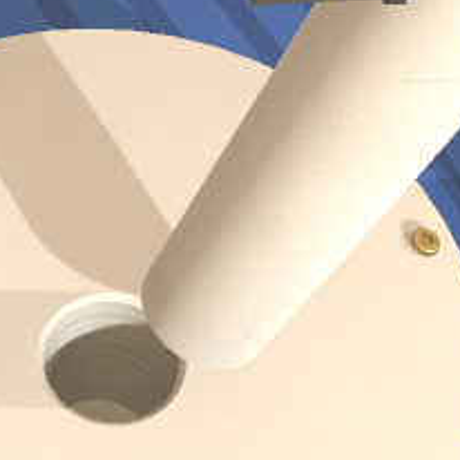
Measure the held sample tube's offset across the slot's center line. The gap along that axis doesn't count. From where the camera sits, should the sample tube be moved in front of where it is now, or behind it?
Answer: in front
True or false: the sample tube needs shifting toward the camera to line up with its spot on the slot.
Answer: True
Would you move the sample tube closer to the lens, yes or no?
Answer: Yes
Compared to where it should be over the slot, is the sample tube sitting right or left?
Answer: right
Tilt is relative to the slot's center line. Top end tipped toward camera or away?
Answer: away
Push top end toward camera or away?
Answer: toward
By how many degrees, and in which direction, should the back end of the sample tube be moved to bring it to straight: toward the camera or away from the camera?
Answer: 6°, toward the camera
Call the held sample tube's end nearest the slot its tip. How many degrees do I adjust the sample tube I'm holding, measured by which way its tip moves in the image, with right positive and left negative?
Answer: 14°
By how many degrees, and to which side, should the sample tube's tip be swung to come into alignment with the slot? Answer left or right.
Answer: 14 degrees, right
